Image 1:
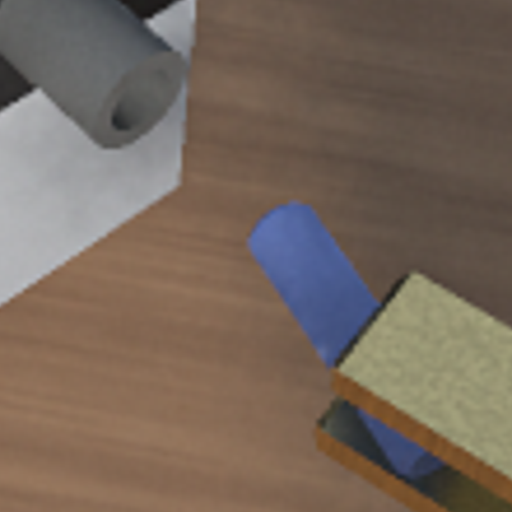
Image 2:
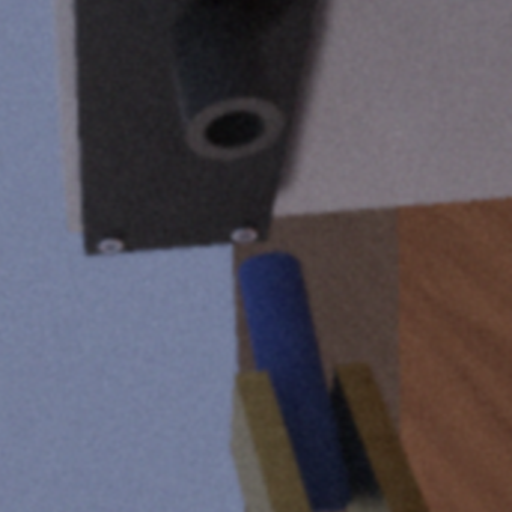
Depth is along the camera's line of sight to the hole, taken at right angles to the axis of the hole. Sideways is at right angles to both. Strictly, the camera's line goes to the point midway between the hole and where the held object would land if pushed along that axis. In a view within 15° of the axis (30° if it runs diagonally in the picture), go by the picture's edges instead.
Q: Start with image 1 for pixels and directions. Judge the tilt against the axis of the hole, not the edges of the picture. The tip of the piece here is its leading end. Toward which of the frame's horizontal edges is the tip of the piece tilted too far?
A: Toward the top edge
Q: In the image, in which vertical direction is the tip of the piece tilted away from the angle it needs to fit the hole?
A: Up
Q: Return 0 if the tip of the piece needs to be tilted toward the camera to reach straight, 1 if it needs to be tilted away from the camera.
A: 0
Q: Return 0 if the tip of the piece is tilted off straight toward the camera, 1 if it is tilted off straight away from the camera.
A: 1
